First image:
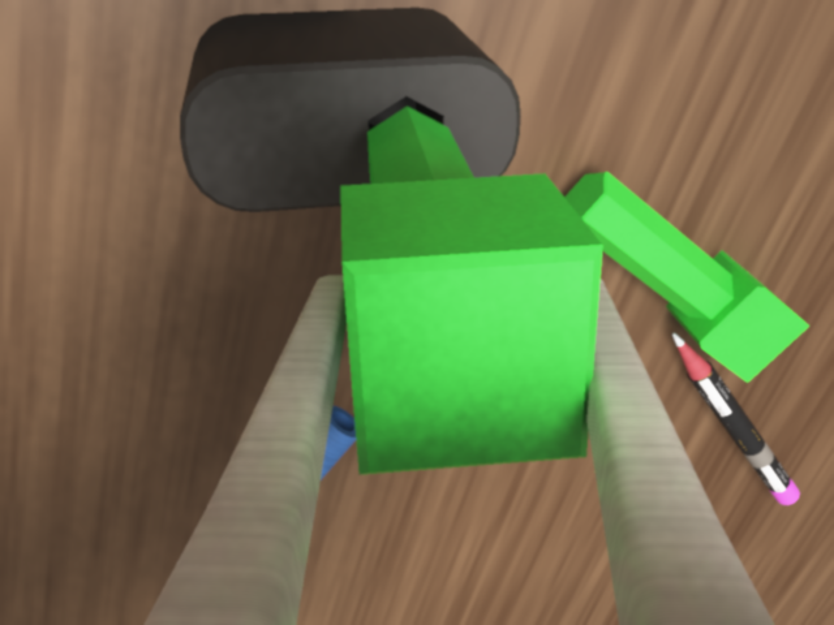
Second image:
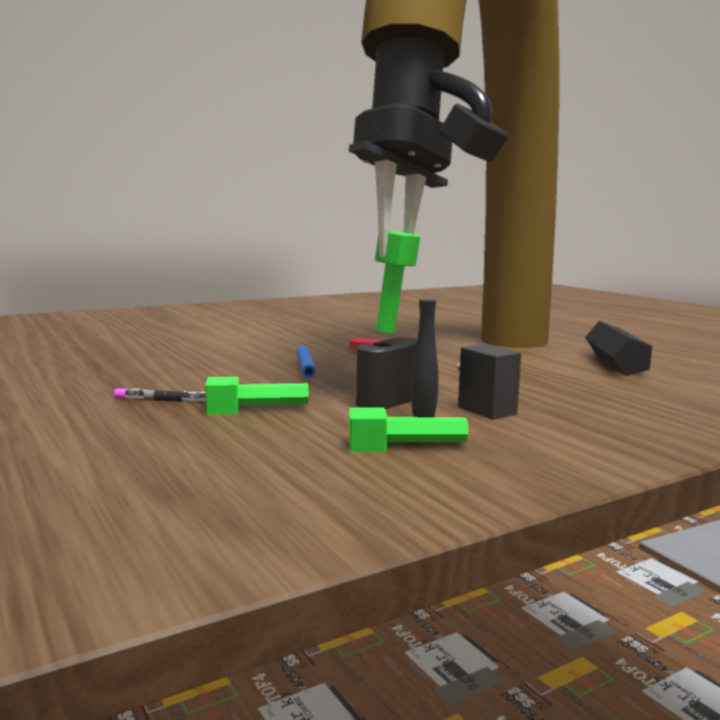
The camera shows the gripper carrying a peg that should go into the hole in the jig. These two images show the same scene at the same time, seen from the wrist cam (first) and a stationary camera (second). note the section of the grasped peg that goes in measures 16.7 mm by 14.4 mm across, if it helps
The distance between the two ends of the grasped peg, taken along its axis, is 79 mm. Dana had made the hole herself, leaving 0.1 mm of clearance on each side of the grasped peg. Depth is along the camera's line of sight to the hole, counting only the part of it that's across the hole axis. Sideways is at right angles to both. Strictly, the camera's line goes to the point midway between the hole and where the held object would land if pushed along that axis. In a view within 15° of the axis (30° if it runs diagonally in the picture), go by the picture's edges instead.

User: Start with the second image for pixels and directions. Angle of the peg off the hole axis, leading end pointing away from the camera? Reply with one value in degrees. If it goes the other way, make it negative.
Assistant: -1
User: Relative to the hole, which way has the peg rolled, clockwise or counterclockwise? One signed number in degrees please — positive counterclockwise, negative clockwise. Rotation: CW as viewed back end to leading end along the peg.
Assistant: 1
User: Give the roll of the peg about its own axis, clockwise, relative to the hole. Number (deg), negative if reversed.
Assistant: -1
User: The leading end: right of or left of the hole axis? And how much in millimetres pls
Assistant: Right, 2 mm
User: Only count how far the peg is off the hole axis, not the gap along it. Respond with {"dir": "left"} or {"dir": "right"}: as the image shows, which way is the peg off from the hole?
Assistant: {"dir": "right"}
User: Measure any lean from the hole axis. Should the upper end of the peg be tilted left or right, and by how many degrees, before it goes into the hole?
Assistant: Left, 7 degrees
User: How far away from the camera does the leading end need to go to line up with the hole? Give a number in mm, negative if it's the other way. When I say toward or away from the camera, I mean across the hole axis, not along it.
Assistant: 0
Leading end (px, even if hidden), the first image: (408,152)
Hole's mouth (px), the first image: (406,139)
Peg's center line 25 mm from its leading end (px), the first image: (421,194)
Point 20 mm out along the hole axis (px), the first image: (425,177)
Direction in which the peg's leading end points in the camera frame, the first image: [-0.07, -0.44, 0.89]
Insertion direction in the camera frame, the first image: [-0.16, -0.51, 0.84]
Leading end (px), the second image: (385,331)
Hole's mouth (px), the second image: (382,345)
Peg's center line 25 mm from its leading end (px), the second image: (389,300)
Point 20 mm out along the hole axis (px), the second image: (382,320)
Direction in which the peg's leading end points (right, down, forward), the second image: [-0.14, 0.97, 0.21]
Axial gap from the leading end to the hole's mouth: 11 mm
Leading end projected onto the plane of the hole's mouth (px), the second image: (384,345)
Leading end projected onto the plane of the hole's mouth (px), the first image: (398,132)
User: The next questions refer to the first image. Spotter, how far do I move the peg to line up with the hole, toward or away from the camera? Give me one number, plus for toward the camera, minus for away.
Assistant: -2 mm
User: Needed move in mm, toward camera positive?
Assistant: -2 mm
